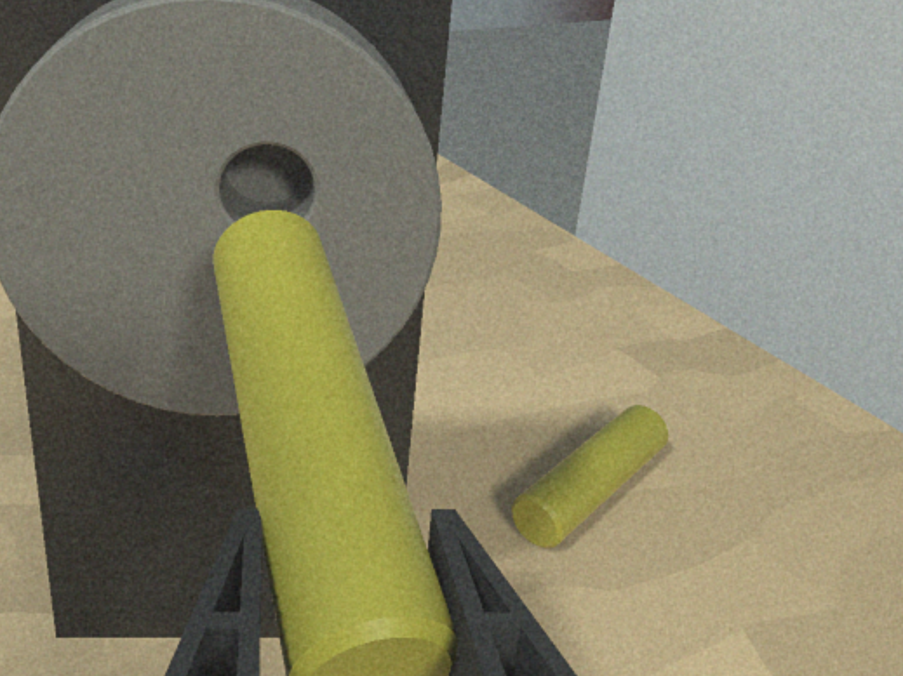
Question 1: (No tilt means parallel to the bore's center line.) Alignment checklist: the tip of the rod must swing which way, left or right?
right
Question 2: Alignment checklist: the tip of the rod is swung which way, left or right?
left
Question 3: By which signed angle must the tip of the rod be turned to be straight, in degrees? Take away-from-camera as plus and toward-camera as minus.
+11.0°
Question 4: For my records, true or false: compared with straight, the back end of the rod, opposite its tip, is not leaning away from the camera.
False
